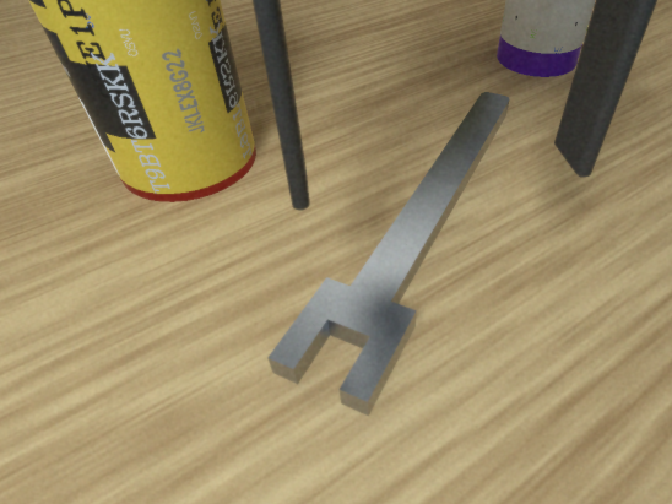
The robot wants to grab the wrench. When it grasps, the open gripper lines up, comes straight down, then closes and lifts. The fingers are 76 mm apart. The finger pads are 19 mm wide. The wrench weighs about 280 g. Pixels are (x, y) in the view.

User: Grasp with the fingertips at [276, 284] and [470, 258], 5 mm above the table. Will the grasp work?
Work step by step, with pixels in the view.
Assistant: Way in: clear.
The fingers overlap it by 5 mm from their tips.
Width at the pads: 43 mm
Once gripped, the pads press on it head-on.
Weight: about 280 g
Center of mass: [424, 216], 38 mm horizontally from the middle of where it's gripped
The pads can hold that.
Answer: Yes
